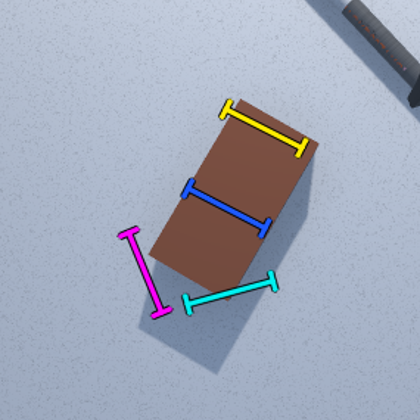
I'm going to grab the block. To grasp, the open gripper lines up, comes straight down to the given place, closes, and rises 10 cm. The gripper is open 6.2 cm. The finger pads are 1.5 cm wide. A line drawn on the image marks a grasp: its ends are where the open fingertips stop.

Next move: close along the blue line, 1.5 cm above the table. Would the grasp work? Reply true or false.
false
